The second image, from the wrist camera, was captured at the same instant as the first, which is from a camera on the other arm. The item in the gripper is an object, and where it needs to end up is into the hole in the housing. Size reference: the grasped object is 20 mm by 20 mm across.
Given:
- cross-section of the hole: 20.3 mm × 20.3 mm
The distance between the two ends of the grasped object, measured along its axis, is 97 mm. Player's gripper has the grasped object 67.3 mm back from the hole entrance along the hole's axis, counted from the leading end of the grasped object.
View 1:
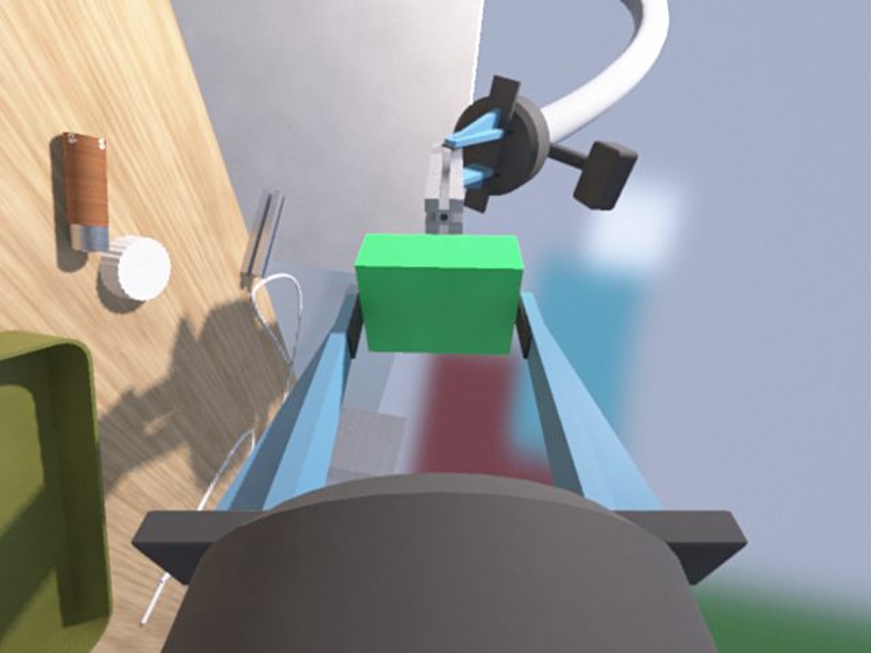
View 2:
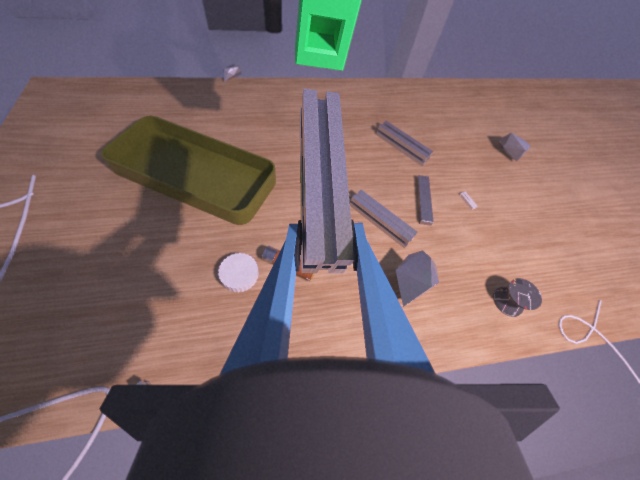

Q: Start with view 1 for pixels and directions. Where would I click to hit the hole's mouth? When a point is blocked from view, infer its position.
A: [435, 279]
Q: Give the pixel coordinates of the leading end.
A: [443, 217]
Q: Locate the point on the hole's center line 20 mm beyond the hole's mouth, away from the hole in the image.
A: [437, 252]
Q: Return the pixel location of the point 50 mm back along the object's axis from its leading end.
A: [445, 181]
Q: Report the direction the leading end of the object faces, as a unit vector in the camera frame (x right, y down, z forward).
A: [-0.03, 0.63, -0.77]
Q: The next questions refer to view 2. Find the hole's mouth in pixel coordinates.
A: [324, 36]
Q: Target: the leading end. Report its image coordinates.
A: [318, 105]
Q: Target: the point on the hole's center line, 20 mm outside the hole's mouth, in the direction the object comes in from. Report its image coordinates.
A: [325, 55]
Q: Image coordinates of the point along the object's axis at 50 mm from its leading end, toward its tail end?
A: [322, 178]
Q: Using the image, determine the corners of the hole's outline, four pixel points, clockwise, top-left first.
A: [311, 17], [342, 22], [335, 52], [307, 48]
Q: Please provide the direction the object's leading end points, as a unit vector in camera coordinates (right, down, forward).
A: [-0.04, -0.91, 0.41]
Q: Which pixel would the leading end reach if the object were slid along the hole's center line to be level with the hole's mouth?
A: [314, 32]
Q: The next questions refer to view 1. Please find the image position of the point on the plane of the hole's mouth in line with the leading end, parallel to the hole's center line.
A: [439, 293]
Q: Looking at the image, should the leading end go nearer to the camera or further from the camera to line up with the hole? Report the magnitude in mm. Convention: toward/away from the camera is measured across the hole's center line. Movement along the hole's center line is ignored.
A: nearer, 6 mm
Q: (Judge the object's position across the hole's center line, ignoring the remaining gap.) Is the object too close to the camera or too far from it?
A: Too far
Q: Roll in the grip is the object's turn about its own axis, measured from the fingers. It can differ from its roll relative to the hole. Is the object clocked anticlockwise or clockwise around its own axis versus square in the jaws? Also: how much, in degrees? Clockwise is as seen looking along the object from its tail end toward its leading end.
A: clockwise, 11°
